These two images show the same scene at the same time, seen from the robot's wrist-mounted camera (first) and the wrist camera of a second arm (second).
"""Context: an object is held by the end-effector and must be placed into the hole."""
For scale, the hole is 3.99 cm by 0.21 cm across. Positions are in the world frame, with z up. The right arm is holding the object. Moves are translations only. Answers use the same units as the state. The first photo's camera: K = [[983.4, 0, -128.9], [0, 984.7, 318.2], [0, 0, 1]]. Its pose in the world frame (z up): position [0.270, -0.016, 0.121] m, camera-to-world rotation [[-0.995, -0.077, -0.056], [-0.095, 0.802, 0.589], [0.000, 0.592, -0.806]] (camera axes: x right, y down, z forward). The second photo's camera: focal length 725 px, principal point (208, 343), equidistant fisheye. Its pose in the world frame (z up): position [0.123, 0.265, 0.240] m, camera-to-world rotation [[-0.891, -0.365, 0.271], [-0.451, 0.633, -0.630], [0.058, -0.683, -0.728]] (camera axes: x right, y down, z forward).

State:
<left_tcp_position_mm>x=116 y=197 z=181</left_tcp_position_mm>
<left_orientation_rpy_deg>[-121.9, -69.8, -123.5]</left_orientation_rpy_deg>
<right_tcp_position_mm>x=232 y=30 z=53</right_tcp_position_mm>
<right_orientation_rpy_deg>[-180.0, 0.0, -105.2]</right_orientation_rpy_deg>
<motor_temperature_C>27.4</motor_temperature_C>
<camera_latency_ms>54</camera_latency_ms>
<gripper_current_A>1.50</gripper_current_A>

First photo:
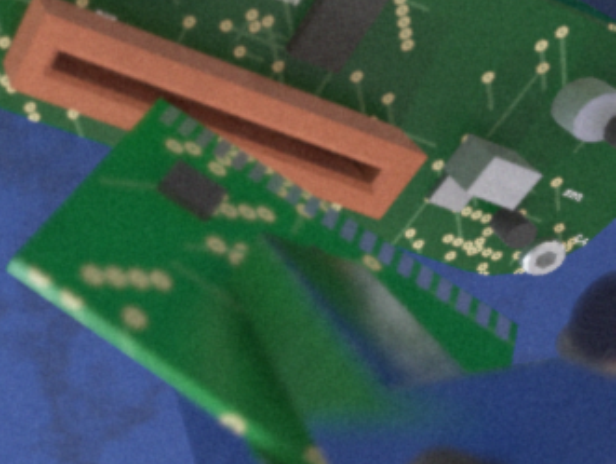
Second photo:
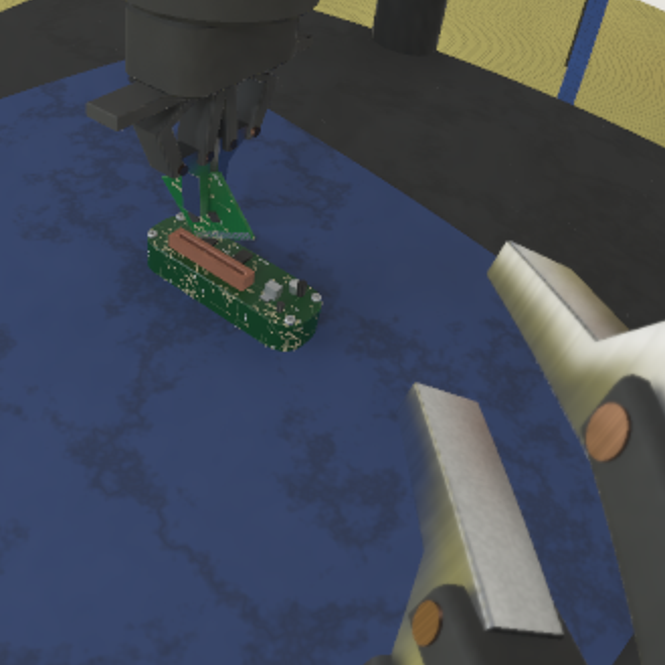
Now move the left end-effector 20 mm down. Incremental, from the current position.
x=0 y=0 z=-20

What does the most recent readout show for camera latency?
54 ms
